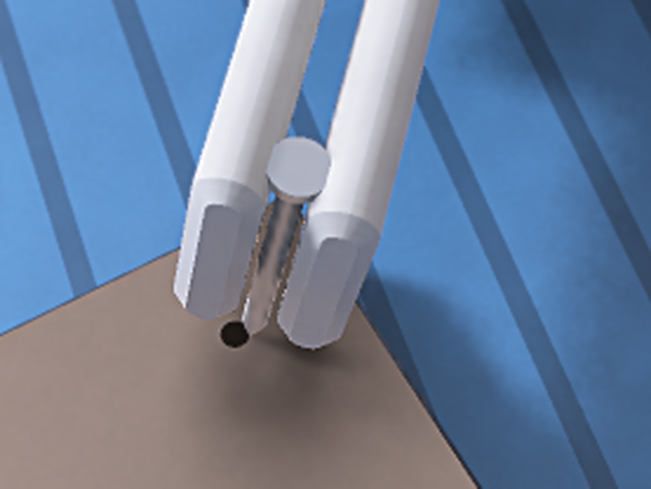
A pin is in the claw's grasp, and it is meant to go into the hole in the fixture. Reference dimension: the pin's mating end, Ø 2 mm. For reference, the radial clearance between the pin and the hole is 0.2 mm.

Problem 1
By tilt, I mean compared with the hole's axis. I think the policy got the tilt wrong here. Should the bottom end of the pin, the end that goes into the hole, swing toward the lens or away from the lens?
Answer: toward
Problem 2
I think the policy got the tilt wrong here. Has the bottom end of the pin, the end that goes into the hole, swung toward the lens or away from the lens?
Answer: away
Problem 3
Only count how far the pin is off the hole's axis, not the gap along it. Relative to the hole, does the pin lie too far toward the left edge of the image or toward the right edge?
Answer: It lies too far toward the right edge.
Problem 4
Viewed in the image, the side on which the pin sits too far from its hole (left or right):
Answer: Right
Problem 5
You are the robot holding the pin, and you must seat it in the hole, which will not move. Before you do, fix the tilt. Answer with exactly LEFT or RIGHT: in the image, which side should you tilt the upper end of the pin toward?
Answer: LEFT
